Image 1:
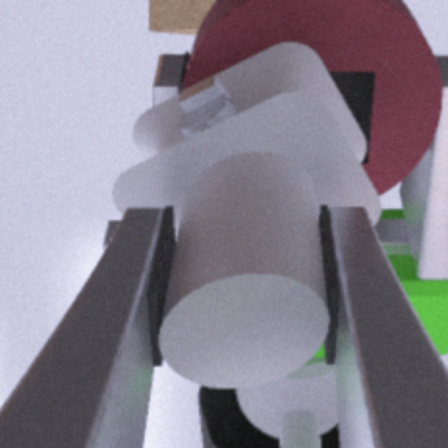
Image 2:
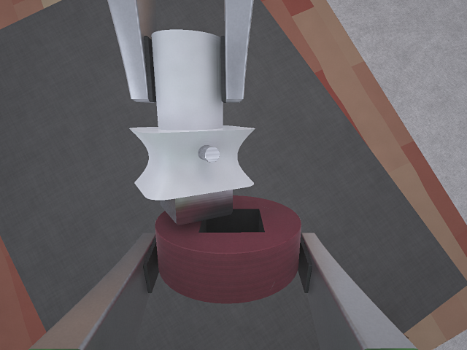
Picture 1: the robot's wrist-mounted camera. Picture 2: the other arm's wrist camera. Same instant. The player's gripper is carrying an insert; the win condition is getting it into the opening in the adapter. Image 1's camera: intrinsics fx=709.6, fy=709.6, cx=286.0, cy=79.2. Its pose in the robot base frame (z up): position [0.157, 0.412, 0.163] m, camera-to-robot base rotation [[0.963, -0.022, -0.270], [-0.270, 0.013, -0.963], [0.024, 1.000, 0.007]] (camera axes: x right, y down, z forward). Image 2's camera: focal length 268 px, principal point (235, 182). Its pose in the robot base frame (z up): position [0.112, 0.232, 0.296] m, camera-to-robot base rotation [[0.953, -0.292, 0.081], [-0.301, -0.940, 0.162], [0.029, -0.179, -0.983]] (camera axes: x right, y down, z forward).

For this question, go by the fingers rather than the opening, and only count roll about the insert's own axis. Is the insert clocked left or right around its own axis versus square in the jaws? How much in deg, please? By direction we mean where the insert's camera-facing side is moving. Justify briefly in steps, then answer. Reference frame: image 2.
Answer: Across its tip, its midline runs from (169, 215) to (218, 206)
Square in the fingers, that would run from (168, 210) to (221, 210)
So it's rolled about 29° right
So: Right, 29°
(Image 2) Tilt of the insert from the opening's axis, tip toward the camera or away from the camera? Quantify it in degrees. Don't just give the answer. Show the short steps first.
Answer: If it were straight, the insert would be seen about 69° from end-on
It's seen about 69° from end-on
Its back end leans 69 - 69 = 0°
So: 0°
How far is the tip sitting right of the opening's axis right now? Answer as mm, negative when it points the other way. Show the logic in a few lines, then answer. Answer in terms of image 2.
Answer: Tip at (195, 210), opening at (232, 219)
Gap along the axis ≈ 2.9 mm
Pushed straight in, it lands at (195, 216)
Its miss has a component of 36.6 px left
Scale that way ≈ 2.19 px/mm
Offset = 36.6 / 2.19 = 16.7 mm
So: -16.7
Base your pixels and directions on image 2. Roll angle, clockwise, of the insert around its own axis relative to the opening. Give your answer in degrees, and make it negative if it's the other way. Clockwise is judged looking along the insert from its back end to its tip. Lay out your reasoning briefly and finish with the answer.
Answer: Across its tip, its midline runs from (169, 215) to (218, 206)
Matched to the opening, that would run from (168, 210) to (221, 210)
So it's rolled about 29° counterclockwise
So: -29
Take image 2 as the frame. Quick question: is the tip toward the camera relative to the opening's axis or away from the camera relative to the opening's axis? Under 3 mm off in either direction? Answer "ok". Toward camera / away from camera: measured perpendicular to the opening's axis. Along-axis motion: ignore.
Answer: Away
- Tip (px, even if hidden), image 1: (251, 113)
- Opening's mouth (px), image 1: (319, 119)
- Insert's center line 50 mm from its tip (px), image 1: (246, 243)
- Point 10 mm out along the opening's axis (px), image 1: (322, 139)
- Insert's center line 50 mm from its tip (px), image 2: (190, 96)
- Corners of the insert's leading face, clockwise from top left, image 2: (162, 207), (208, 199), (230, 214), (177, 225)
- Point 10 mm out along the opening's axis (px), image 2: (232, 198)
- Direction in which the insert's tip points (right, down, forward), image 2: [0.00, 0.97, 0.26]
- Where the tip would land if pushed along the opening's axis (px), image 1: (251, 107)
